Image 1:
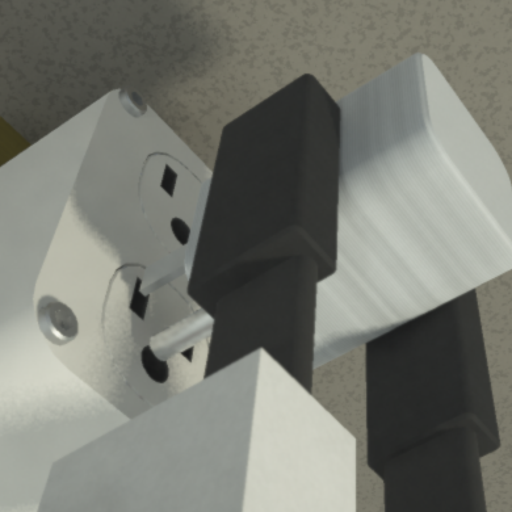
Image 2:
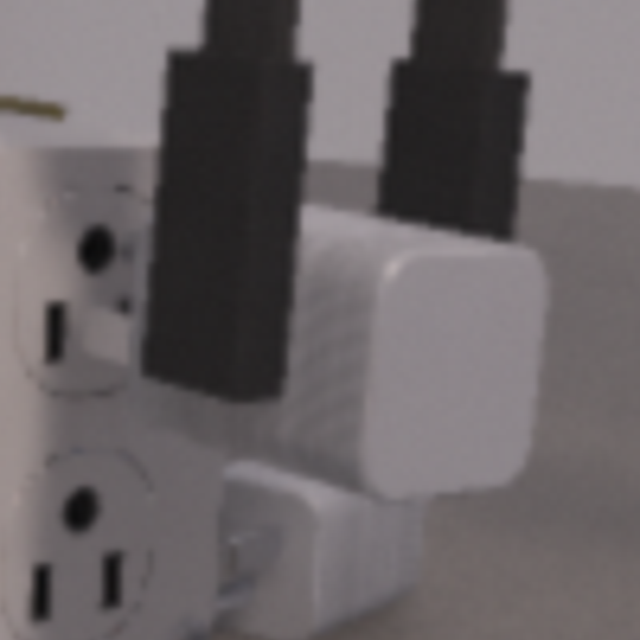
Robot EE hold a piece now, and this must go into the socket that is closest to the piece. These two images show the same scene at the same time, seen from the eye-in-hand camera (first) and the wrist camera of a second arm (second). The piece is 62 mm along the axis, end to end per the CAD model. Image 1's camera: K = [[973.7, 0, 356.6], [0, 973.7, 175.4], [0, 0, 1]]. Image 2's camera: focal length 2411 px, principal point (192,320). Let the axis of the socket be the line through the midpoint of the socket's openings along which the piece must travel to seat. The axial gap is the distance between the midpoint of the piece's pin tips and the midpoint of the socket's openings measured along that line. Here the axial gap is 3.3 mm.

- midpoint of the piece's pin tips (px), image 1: (163,325)
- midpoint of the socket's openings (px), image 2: (94,292)
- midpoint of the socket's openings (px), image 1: (160,339)
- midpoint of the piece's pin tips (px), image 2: (126,288)
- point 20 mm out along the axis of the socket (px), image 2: (191,316)
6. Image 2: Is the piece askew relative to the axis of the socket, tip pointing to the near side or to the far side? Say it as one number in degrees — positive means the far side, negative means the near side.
1
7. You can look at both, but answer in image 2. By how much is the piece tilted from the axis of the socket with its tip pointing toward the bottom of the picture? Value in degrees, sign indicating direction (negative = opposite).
0
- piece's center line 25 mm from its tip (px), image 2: (249,320)
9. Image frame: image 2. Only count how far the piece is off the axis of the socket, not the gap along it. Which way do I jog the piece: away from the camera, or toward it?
toward
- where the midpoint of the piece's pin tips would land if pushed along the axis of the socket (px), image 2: (110,285)
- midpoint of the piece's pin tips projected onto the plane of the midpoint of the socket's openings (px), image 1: (148,333)
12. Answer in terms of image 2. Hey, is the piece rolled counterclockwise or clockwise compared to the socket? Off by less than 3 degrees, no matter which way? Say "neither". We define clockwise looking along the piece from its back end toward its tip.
neither
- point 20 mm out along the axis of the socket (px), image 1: (249,289)
